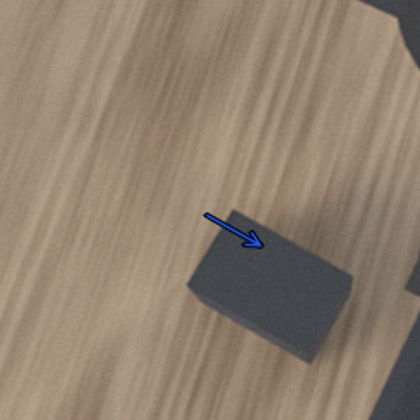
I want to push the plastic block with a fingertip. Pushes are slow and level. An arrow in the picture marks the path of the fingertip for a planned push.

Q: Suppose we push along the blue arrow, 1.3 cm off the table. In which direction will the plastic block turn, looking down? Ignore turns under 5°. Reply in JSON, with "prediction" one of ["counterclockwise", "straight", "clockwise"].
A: {"prediction": "clockwise"}
